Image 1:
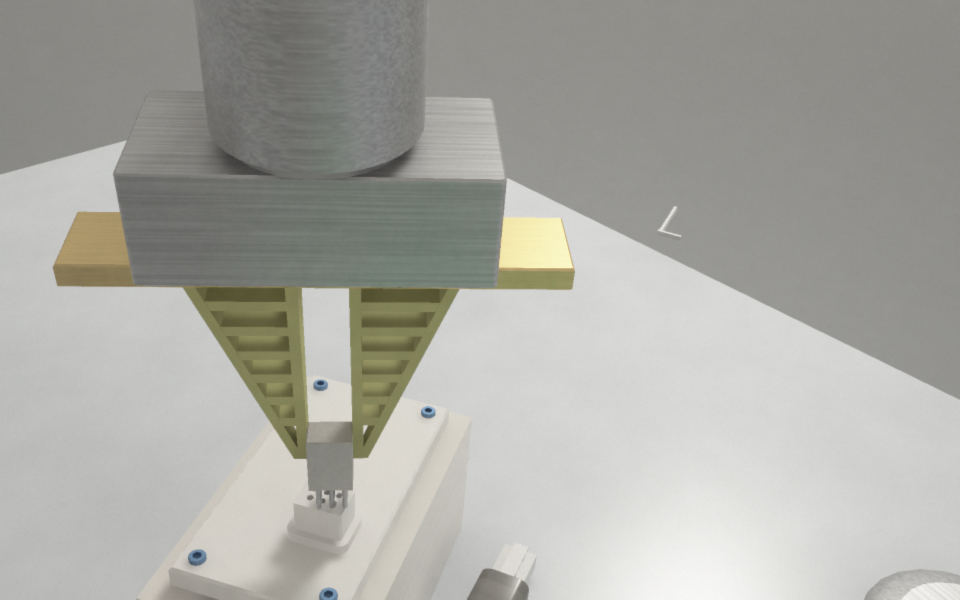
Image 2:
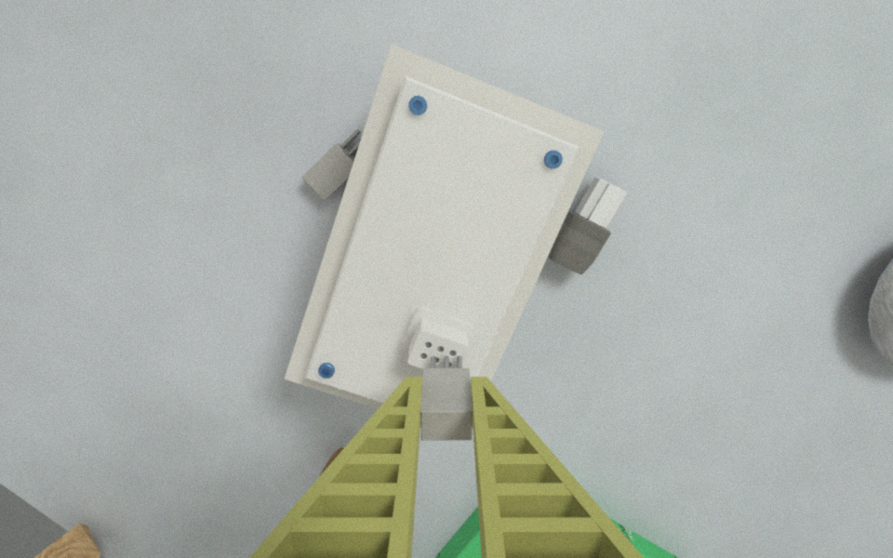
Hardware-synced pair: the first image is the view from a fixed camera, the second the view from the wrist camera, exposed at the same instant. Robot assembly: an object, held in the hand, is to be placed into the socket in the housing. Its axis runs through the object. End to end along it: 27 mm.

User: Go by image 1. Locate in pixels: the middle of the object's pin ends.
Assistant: [332, 501]

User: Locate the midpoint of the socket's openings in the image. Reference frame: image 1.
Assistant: [324, 496]

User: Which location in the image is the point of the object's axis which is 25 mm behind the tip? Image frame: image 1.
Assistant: [329, 436]

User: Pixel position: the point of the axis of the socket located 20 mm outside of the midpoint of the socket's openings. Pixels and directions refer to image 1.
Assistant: [323, 440]

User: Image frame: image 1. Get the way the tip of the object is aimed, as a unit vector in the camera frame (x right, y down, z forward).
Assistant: [-0.06, 0.79, 0.61]

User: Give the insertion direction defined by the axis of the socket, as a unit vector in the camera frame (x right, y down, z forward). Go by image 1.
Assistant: [-0.08, 0.83, 0.55]

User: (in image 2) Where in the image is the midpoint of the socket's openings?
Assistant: [438, 355]

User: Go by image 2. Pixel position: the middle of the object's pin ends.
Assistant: [446, 363]

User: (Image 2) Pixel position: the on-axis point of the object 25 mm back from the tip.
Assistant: [446, 422]

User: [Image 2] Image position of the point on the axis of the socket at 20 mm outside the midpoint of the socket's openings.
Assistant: [438, 393]

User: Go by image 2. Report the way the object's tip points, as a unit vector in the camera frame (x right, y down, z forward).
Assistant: [0.00, -0.37, 0.93]

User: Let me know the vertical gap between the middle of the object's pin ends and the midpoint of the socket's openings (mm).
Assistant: 0.4 mm

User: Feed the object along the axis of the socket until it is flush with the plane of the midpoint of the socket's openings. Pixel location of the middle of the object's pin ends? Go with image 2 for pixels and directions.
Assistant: [446, 362]

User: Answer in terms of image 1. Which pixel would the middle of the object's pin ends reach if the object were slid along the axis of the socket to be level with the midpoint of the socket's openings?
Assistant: [332, 502]

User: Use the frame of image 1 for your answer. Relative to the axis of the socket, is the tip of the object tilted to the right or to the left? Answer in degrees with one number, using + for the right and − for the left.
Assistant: 1

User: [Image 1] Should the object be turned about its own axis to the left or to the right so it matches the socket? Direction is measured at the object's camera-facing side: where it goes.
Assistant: Left

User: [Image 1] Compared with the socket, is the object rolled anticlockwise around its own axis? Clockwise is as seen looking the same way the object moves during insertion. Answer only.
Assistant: Yes

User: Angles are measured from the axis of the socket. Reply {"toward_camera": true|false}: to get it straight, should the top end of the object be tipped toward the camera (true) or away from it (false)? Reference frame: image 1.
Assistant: {"toward_camera": false}

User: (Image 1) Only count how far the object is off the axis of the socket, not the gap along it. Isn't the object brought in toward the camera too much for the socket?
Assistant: Yes

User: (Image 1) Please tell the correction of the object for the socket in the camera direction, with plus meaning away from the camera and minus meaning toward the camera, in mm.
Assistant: +2.4 mm

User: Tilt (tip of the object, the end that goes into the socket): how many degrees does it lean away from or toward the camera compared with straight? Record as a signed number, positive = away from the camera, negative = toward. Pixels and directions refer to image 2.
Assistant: -4°

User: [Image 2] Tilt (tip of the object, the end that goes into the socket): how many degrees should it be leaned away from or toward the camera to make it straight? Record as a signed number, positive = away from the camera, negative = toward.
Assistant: 4°

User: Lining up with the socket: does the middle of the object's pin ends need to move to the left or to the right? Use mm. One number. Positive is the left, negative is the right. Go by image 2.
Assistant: 2.2
